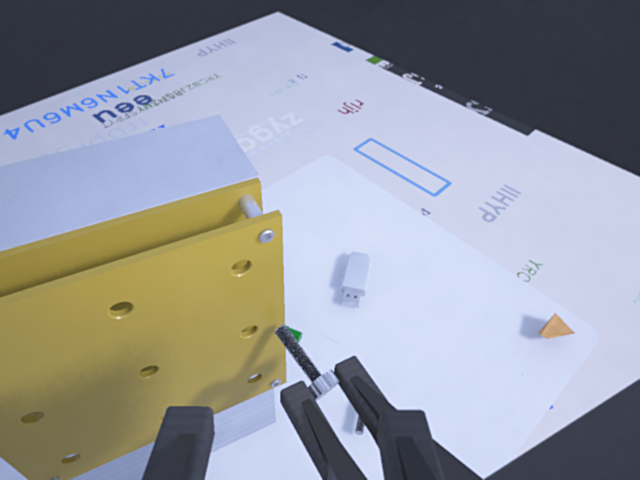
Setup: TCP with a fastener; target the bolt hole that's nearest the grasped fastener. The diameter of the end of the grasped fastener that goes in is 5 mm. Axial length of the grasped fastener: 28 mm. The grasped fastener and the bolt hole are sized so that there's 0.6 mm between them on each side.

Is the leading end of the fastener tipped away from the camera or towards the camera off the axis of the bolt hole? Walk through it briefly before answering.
If it were straight, the fastener would be seen about 60° from end-on
It's seen about 77° from end-on
Its tail end leans 77 - 60 = 17° away from the camera, so its leading end points towards the camera
So: Towards

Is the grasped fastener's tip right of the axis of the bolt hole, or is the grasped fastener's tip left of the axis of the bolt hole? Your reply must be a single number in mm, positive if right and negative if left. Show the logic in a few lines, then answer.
Leading end at [279, 328], bolt hole at [249, 332]
Gap along the axis ≈ 3.0 mm
Pushed straight in, it lands at [276, 322]
Its miss has a component of 28.5 px right
Scale that way ≈ 2.84 px/mm
Offset = 28.5 / 2.84 = 10.0 mm
So: 10.0

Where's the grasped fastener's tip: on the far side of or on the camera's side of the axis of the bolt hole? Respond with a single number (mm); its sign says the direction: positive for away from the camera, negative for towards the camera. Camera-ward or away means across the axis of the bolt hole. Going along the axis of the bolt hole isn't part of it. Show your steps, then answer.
Leading end at [279, 328], bolt hole at [249, 332]
Gap along the axis ≈ 3.0 mm
Pushed straight in, it lands at [276, 322]
Its miss has a component of 3.8 px away from the camera
Scale that way ≈ 1.45 px/mm
Offset = 3.8 / 1.45 = 2.6 mm
So: 2.6
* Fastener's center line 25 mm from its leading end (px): [321, 385]
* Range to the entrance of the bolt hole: 17.9 cm
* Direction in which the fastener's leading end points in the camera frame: [-0.61, -0.73, 0.31]
